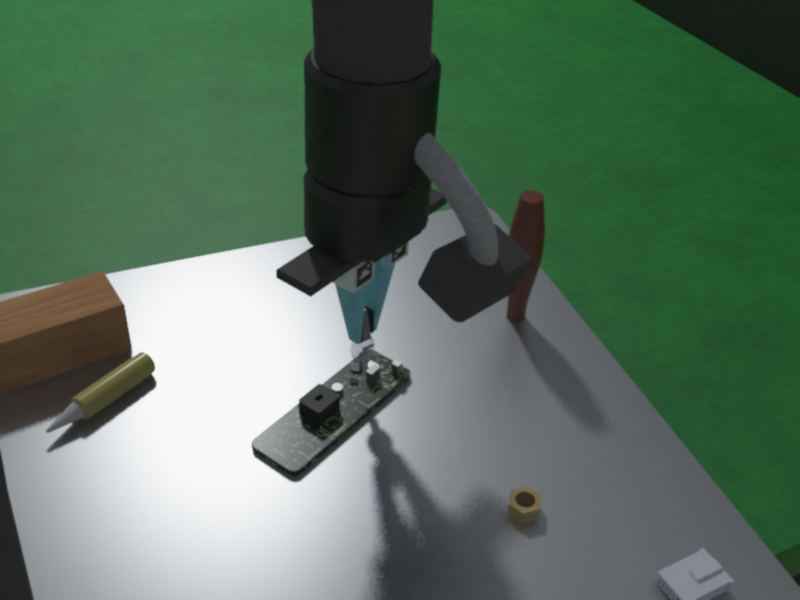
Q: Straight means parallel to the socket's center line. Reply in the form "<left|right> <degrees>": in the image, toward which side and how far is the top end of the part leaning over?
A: left 3
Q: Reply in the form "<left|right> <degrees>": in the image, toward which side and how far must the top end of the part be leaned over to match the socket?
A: right 3
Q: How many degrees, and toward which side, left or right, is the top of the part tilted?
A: 3 degrees, left
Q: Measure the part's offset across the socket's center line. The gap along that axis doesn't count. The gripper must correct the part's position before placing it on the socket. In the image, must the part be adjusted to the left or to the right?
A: To the left
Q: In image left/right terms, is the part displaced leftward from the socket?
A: No
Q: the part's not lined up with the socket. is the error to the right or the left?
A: to the right
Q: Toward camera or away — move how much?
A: 17 mm toward the camera.
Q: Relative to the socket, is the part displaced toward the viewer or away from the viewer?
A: Away from the viewer
